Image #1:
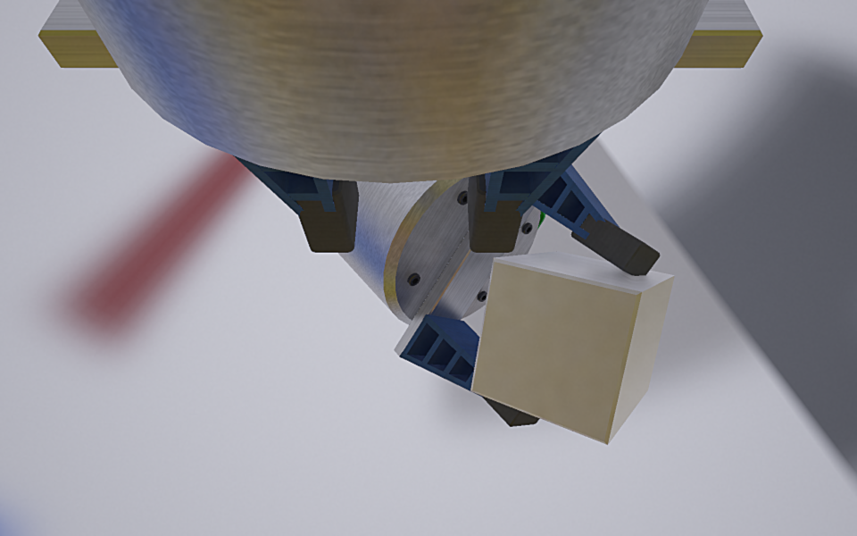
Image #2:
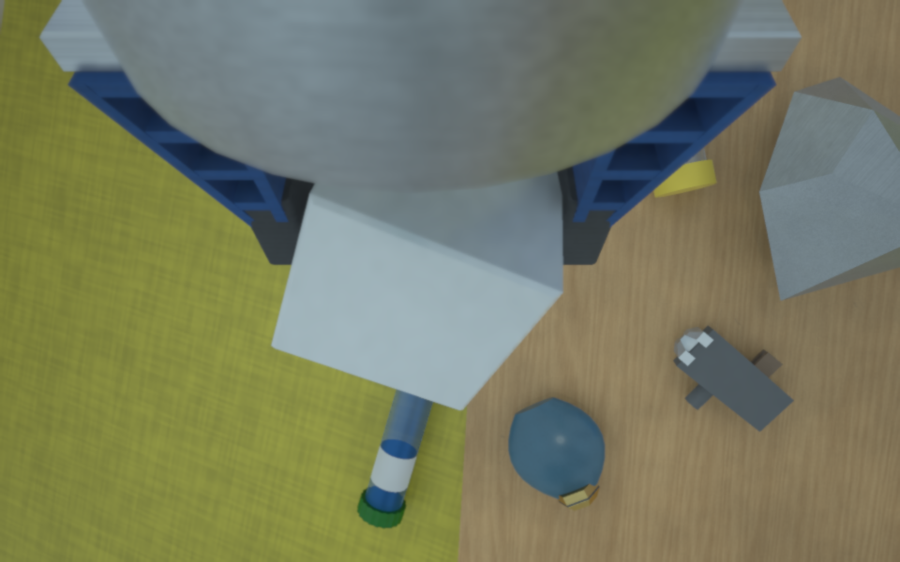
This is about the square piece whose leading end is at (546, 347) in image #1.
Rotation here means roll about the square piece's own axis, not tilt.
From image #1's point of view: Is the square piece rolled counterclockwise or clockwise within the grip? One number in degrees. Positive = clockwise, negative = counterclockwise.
-22
